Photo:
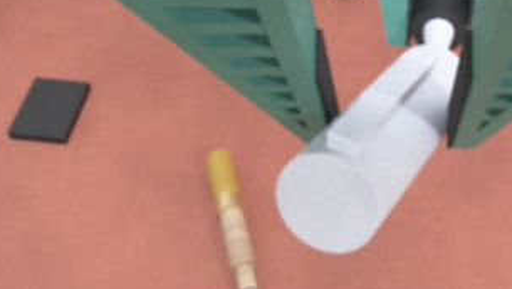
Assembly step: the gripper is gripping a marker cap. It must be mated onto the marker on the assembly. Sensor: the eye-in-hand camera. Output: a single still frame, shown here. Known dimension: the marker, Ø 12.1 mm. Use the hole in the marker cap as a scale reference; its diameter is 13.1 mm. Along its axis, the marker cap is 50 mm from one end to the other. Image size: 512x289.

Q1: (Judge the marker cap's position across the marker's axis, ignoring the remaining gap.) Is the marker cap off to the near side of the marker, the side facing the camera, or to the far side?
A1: near
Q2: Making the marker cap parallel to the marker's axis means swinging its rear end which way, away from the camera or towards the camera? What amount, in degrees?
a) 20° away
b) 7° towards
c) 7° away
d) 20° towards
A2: a
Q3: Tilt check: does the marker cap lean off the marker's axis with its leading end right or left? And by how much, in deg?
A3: Right, 14°
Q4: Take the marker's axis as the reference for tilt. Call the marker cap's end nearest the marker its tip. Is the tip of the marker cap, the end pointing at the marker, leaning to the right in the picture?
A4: Yes
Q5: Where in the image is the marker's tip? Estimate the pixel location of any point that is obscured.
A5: (435, 55)
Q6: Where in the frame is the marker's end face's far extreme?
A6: (434, 62)
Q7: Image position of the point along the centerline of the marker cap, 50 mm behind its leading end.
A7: (326, 204)
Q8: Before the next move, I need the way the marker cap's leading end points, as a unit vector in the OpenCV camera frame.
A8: [0.33, -0.45, 0.83]
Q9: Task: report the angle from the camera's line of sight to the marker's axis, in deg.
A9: 40°
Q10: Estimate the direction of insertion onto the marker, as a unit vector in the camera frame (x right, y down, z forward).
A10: [0.12, -0.76, 0.64]
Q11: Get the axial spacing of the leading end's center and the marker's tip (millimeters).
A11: 10.6 mm
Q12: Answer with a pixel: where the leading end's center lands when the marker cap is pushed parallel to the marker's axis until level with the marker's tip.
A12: (435, 47)
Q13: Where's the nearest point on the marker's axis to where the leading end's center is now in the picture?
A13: (430, 92)
